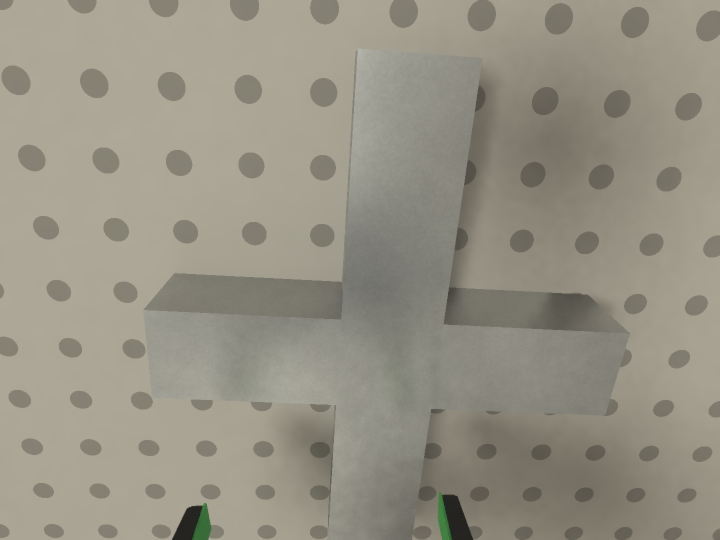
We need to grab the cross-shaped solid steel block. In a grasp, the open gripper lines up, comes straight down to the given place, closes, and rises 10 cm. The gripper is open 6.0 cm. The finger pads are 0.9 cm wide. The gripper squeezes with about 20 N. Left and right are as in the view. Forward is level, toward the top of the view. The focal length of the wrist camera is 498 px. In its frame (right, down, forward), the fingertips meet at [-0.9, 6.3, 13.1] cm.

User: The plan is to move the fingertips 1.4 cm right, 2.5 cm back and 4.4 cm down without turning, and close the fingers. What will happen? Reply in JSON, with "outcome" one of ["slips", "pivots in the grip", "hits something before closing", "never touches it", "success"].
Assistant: {"outcome": "pivots in the grip"}
